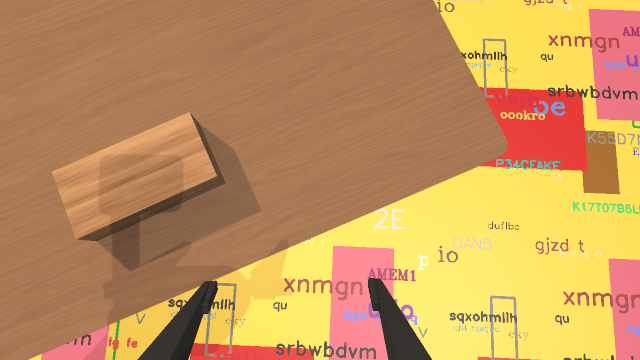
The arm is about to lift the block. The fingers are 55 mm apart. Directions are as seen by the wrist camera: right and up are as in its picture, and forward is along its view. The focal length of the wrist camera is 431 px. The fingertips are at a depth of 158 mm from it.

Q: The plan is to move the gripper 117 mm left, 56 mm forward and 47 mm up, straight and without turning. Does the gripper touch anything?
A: No
